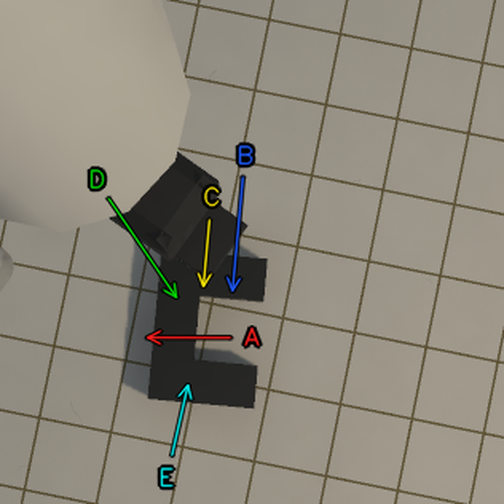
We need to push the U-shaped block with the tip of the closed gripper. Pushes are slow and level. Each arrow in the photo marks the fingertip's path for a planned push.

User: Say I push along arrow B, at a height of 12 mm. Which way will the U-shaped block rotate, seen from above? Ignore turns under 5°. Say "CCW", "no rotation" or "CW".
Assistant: CW
